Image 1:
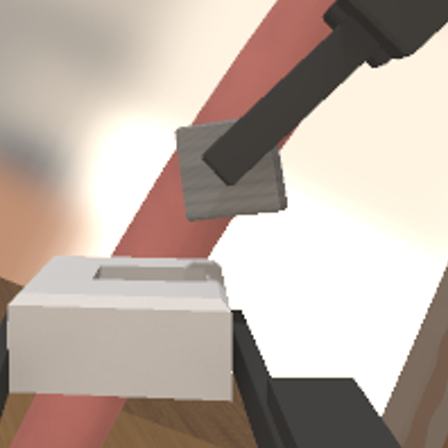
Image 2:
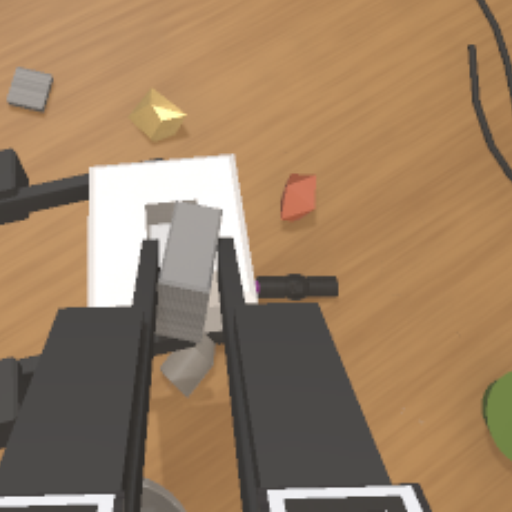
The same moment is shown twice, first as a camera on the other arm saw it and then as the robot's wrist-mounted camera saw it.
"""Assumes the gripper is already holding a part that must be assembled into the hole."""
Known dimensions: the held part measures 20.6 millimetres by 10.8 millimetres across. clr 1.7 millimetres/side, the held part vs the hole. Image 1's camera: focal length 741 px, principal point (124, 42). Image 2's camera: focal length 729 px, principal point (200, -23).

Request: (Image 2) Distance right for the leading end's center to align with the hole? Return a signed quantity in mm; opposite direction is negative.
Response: -2.0
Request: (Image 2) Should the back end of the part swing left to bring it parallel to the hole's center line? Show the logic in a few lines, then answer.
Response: Leading end at (184, 296)
20 mm back along its center line: (191, 244)
If it were straight, that would be at (183, 256)
The difference has a component of 8.8 px right
At about 4.73 px/mm, that's 8.8 / 4.73 = 1.9 mm
Its back end leans asin(1.9 / 20) = 5° that way, so its leading end points left
=> yes
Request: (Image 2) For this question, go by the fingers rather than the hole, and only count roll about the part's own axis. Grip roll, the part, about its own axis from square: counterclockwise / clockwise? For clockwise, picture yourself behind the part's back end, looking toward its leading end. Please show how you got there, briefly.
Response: Across its leading end, its midline runs from (164, 292) to (204, 300)
Square in the fingers, that would run from (163, 296) to (205, 297)
So it's rolled about 10° clockwise
=> clockwise
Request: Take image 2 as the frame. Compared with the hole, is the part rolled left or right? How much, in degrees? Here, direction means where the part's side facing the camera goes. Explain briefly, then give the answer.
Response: Across its leading end, its midline runs from (164, 292) to (204, 300)
Matched to the hole, that would run from (163, 297) to (205, 295)
So it's rolled about 15° left
=> 15 degrees left
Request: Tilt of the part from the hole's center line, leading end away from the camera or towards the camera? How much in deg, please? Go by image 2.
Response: 8 degrees towards
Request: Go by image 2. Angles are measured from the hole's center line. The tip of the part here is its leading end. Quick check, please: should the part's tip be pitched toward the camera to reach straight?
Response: No
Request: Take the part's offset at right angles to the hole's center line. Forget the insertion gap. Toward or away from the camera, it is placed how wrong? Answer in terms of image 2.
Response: Too much toward the camera
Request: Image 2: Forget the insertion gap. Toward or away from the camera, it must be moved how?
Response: Away from the camera
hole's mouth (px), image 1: (150, 273)
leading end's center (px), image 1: (238, 215)
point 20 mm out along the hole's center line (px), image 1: (151, 180)
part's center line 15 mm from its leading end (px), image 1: (228, 147)
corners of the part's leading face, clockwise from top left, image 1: (190, 221), (201, 218), (285, 209), (278, 212)
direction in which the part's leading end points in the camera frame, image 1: [0.12, 0.97, -0.20]
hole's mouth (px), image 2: (174, 244)
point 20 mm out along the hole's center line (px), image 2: (173, 204)
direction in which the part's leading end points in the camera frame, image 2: [-0.09, 0.81, 0.58]
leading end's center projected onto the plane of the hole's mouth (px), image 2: (185, 318)
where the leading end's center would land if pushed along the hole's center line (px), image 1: (238, 274)
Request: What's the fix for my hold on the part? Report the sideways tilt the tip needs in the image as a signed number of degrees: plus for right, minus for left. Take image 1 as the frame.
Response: -8°
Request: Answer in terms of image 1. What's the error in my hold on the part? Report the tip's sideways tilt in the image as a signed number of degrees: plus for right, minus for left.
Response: 8°
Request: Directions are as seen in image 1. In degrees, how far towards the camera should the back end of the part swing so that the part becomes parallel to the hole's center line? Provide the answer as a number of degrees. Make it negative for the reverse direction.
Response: 6
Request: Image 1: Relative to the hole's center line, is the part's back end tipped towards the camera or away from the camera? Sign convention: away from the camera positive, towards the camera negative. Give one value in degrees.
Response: 6
